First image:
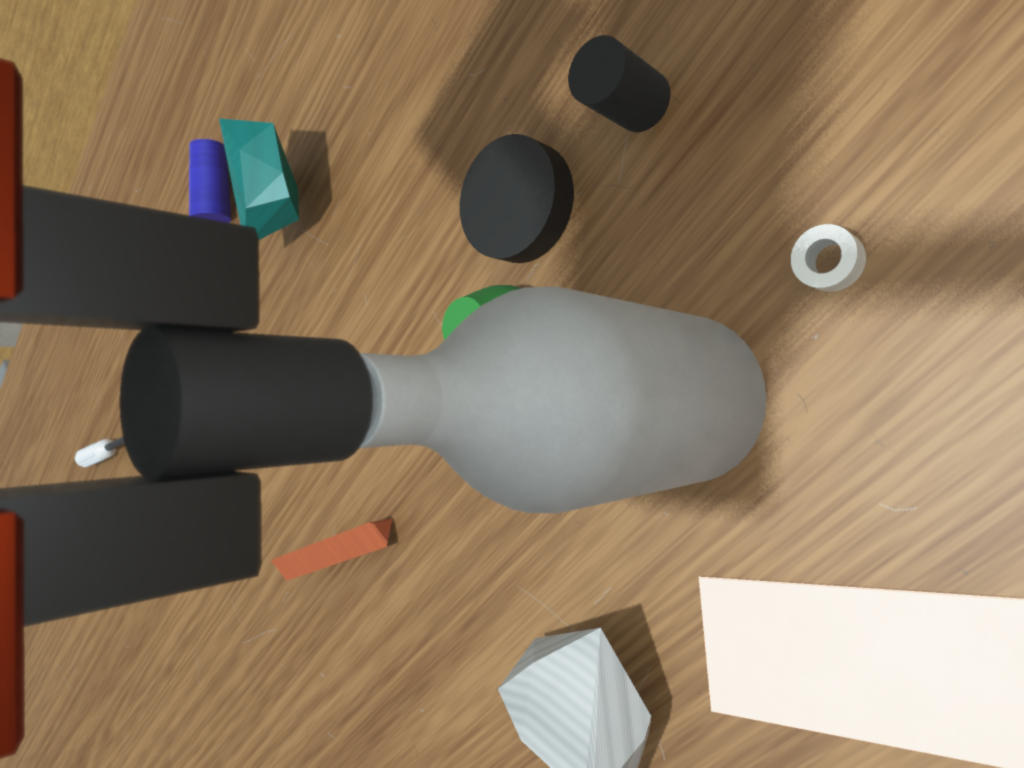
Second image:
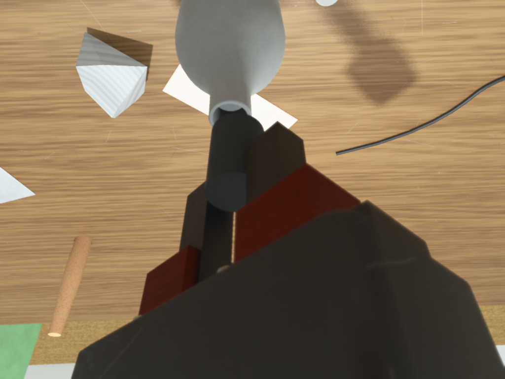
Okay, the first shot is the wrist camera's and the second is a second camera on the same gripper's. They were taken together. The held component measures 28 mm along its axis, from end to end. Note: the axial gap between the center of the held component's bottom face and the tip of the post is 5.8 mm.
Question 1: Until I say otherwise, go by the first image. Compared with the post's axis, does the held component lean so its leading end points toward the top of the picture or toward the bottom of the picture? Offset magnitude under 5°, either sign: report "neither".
neither

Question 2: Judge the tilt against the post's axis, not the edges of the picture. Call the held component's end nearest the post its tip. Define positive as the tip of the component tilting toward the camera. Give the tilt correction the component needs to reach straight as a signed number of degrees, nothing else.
-2.3

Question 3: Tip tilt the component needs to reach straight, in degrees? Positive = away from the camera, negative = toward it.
+2.3°

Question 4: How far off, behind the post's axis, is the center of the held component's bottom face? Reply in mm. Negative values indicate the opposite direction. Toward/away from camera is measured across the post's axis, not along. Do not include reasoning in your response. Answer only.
-3.6

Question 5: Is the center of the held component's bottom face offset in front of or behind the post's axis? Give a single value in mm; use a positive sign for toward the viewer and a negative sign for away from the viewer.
3.6
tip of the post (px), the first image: (351, 400)
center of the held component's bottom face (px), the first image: (336, 399)
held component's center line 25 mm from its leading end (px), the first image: (173, 402)
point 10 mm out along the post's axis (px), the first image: (299, 400)
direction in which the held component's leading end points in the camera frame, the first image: [0.66, 0.00, 0.75]
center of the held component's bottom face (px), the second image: (238, 133)
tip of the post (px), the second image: (230, 118)
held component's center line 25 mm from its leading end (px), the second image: (236, 186)
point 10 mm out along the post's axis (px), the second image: (230, 137)
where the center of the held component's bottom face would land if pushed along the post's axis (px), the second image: (237, 123)
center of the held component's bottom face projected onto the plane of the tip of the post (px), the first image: (365, 399)

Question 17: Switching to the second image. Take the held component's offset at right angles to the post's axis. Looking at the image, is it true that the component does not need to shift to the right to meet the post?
Yes

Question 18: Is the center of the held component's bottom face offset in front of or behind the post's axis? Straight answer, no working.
behind

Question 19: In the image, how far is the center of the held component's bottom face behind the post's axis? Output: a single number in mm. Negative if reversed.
2.2
